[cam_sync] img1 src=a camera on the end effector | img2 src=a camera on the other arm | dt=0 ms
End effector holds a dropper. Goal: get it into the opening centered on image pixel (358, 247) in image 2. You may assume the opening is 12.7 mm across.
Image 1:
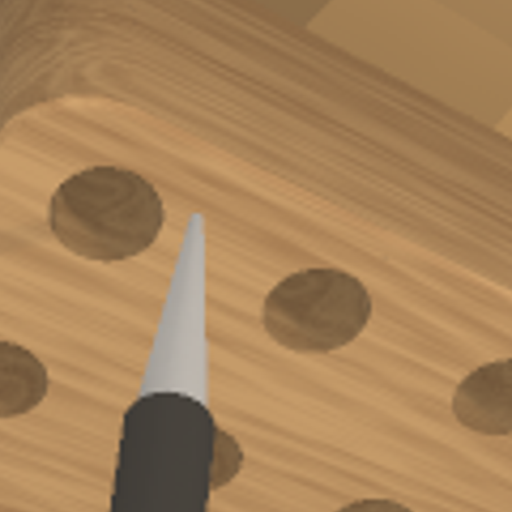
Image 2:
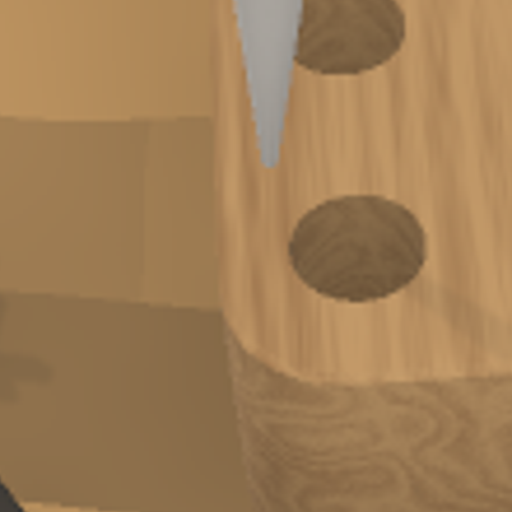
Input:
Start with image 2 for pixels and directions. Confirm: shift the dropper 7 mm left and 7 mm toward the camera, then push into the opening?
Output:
No. That move goes the wrong way. Tilt the dropper's back end 4 degrees left and 5 degrees away from the camera, pivoting on its tip. Move the dropper 7 mm right and 7 mm toward the camera. Then slide it straight in.
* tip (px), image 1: [196, 218]
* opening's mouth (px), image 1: [106, 215]
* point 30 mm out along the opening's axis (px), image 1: [103, 406]
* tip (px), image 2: [269, 161]
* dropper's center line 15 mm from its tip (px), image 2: [268, 53]
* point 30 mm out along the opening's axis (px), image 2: [341, 6]
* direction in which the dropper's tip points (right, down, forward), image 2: [-0.07, 0.44, 0.89]
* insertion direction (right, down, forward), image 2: [0.00, 0.51, 0.86]
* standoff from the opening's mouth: 5 mm
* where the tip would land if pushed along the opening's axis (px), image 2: [273, 194]
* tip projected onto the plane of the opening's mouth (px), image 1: [195, 191]

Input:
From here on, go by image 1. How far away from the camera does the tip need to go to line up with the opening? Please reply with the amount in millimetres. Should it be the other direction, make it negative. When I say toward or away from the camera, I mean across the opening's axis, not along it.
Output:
3

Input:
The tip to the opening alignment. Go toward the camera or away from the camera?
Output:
away
